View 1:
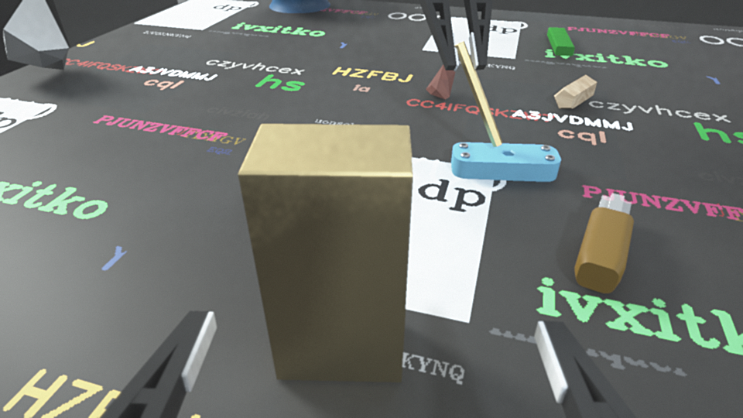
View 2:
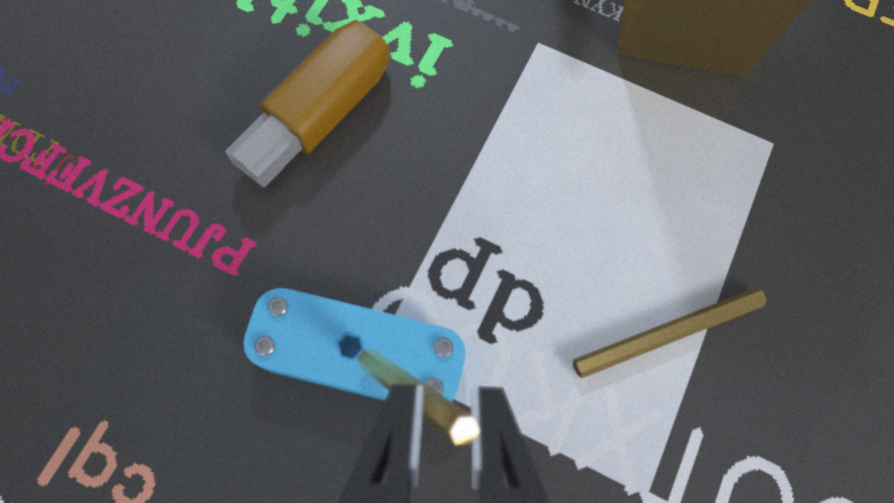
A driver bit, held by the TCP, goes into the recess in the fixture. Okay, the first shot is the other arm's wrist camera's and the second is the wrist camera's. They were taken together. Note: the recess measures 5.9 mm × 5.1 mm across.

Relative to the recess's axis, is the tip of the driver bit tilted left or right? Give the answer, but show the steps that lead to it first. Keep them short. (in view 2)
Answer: Tip at (367, 358)
50 mm back along its center line: (457, 425)
If it were straight, that would be at (339, 313)
The difference has a component of 118.4 px right
At about 6.47 px/mm, that's 118.4 / 6.47 = 18.3 mm
Its rear end leans asin(18.3 / 50) = 21° that way, so its tip points left
=> left
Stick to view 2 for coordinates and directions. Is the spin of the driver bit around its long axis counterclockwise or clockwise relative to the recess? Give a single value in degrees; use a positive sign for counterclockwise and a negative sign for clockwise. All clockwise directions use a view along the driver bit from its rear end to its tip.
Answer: +12
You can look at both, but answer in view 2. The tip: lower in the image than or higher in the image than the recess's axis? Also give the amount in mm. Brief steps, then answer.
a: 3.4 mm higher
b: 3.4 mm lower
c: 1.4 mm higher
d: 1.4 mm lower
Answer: Tip at (367, 358), recess at (349, 346)
Gap along the axis ≈ 2.9 mm
Pushed straight in, it lands at (368, 360)
Its miss has a component of 14.4 px down in the image
Scale that way ≈ 4.27 px/mm
Offset = 14.4 / 4.27 = 3.4 mm
=> b
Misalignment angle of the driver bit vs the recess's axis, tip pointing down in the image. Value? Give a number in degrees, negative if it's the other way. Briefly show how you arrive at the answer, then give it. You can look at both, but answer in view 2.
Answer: Tip at (367, 358)
50 mm back along its center line: (457, 425)
If it were straight, that would be at (339, 313)
The difference has a component of 106.8 px down in the image
At about 6.53 px/mm, that's 106.8 / 6.53 = 16.4 mm
Its rear end leans asin(16.4 / 50) = 19° that way, so its tip points up in the image
=> -19
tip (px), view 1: (498, 145)
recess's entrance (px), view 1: (508, 152)
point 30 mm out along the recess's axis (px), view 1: (519, 95)
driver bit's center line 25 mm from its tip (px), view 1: (480, 98)
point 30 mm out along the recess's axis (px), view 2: (331, 320)
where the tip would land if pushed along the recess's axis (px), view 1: (497, 150)
